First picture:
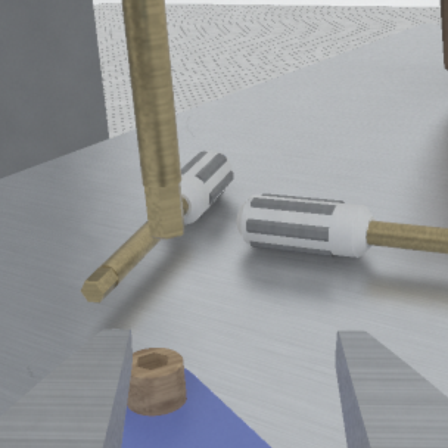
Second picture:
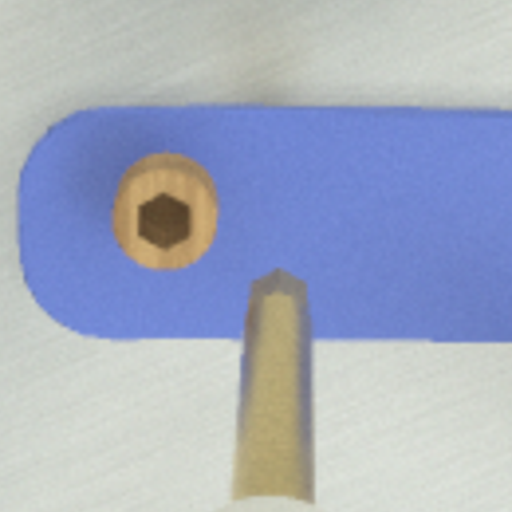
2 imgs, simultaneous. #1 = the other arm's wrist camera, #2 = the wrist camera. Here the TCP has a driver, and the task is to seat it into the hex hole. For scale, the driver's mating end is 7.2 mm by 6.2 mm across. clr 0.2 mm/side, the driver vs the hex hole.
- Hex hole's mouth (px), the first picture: [152, 361]
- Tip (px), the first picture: [167, 233]
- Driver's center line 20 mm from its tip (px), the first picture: [156, 126]
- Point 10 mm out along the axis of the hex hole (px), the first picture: [147, 319]
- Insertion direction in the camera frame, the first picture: [0.09, 0.89, 0.44]
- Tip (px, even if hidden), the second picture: [278, 297]
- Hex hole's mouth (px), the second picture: [164, 221]
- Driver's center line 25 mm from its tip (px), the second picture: [276, 375]
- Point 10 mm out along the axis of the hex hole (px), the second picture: [161, 243]
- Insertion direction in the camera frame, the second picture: [0.05, -0.51, 0.86]
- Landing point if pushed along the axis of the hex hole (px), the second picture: [273, 216]
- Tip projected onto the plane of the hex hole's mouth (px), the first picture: [182, 387]
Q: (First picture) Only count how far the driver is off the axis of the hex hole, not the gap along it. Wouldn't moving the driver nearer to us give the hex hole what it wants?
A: No
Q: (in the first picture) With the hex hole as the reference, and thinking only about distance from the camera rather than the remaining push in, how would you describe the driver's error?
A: Closer to the camera than the target
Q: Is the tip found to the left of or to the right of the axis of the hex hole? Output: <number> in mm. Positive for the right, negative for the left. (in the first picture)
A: 5.6
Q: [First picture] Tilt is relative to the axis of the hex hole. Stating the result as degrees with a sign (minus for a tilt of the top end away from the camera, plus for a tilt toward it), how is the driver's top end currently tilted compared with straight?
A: -2°
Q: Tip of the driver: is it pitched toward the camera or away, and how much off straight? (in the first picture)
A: Toward, 2°
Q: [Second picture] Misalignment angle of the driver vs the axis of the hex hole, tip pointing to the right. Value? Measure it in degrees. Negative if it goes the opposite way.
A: 2
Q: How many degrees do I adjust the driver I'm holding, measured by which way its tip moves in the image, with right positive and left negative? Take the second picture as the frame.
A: -2°
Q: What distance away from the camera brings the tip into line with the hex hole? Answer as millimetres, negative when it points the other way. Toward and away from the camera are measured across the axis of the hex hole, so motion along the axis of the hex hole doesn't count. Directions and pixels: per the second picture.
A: 1.1
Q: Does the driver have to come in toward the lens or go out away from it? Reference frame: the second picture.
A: out
